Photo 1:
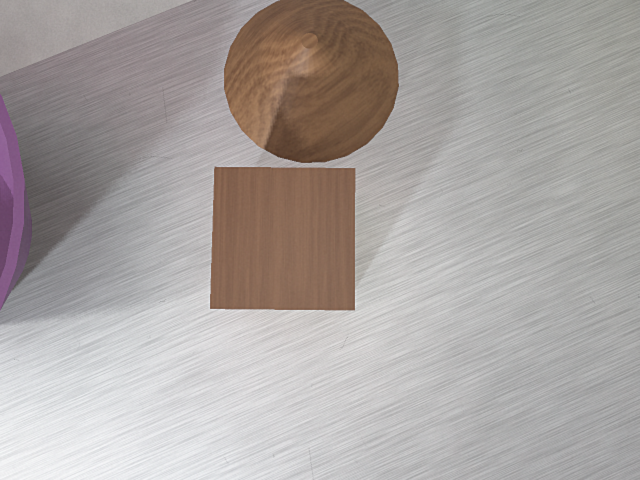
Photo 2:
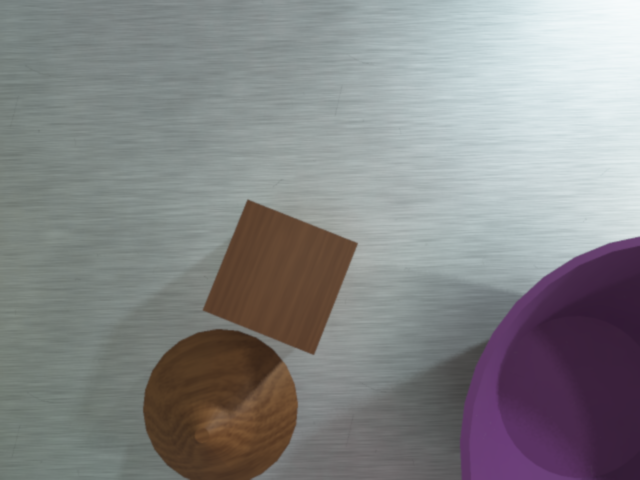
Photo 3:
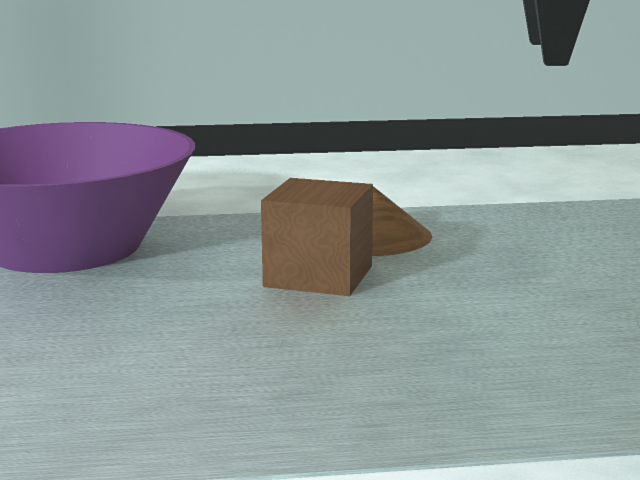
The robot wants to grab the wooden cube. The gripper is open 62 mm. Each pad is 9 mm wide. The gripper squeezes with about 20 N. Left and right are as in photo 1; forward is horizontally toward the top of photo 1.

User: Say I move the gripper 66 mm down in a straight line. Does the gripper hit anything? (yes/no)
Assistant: no
